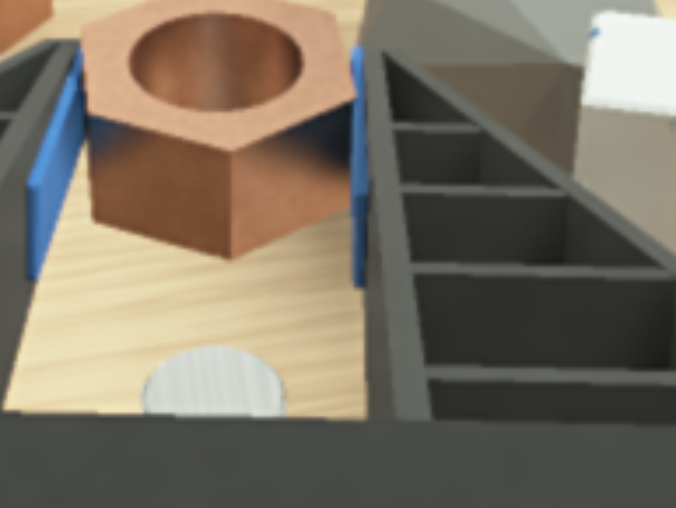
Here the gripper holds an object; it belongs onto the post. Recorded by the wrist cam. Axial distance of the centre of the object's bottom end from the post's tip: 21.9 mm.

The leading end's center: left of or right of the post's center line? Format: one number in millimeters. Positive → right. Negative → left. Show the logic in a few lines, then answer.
Leading end at (215, 171), post at (214, 391)
Gap along the axis ≈ 21.9 mm
Pushed straight on, it lands at (214, 387)
Its miss has a component of 0.5 px right
Scale that way ≈ 12.43 px/mm
Offset = 0.5 / 12.43 = 0.0 mm
Answer: 0.0
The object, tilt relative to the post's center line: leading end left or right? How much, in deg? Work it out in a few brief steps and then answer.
Leading end at (215, 171)
10 mm back along its center line: (216, 63)
If it were straight, that would be at (216, 63)
The difference has a component of 0.4 px left
At about 13.63 px/mm, that's 0.4 / 13.63 = 0.0 mm
Its tail end leans asin(0.0 / 10) = 0° that way
Answer: 0°
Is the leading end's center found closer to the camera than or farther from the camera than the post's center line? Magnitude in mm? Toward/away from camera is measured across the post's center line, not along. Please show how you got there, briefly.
Leading end at (215, 171), post at (214, 391)
Gap along the axis ≈ 21.9 mm
Pushed straight on, it lands at (214, 387)
Its miss has a component of 3.8 px farther from the camera
Scale that way ≈ 8.48 px/mm
Offset = 3.8 / 8.48 = 0.4 mm
Answer: farther, 0.4 mm
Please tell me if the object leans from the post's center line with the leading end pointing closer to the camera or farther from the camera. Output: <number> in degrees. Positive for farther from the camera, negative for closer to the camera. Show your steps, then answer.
If it were straight, the object would be seen about 53° from end-on
It's seen about 53° from end-on
Its tail end leans 53 - 53 = 0°
Answer: 0
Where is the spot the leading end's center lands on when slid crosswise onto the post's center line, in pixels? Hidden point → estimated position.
(215, 175)
